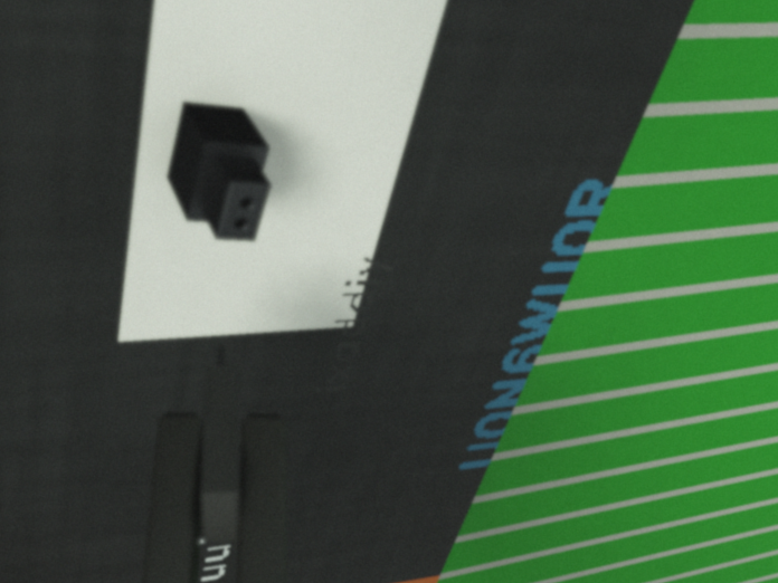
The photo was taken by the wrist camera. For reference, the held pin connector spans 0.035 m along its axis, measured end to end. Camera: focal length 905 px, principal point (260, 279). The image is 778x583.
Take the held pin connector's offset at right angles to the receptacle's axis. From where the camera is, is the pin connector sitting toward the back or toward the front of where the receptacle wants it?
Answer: back
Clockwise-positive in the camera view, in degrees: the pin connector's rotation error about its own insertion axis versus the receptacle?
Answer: -14°
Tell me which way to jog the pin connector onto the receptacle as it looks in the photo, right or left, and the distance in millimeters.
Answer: Right, 12.5 millimeters
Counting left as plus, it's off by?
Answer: 12.5 mm
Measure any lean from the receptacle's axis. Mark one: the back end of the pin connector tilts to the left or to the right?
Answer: left
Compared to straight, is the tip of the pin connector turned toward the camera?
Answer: No
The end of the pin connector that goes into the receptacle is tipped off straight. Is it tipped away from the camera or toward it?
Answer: away
